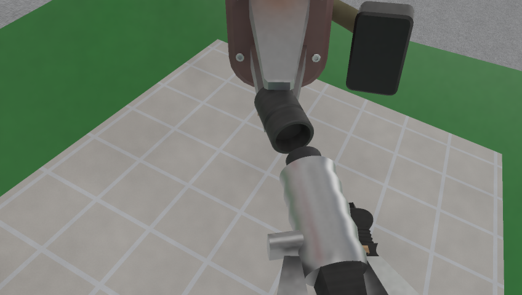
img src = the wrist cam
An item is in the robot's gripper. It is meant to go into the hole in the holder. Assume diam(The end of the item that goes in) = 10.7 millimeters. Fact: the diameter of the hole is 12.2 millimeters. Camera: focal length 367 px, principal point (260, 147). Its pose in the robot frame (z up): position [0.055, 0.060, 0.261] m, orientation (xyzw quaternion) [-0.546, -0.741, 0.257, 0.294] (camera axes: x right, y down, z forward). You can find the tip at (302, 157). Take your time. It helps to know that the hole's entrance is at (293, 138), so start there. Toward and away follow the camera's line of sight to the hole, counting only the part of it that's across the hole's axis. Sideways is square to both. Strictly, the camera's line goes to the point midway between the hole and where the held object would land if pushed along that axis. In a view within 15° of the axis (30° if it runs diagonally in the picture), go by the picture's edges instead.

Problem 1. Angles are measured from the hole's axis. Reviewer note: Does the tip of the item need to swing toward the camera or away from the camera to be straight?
The tip needs to swing 2° away from the camera.
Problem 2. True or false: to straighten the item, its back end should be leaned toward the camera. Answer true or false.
true
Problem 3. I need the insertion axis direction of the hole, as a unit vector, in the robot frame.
[-0.88, -0.48, -0.05]
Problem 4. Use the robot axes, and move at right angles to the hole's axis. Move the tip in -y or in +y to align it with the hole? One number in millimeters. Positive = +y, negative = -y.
2
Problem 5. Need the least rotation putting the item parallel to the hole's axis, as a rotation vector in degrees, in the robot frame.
[3, -6, 6]
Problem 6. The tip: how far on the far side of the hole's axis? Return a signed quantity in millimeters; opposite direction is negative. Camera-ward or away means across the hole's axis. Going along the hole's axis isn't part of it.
-4
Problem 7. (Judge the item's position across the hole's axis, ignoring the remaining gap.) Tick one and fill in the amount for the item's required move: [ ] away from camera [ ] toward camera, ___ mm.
Away from camera, 4 mm
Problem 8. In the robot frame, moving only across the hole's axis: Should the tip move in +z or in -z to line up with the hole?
-z
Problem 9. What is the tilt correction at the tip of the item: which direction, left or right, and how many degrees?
Left, 9°
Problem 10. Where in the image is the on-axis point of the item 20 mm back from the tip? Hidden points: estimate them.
(319, 215)
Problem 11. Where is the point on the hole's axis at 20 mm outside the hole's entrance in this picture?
(315, 182)
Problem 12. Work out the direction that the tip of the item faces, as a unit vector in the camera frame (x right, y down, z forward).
[-0.15, -0.76, 0.64]
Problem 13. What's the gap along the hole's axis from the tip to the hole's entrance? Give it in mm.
12 mm
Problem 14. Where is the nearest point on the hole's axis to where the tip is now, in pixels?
(306, 164)
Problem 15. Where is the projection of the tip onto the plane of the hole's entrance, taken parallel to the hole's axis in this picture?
(289, 131)
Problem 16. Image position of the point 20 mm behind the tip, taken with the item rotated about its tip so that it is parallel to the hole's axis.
(329, 209)
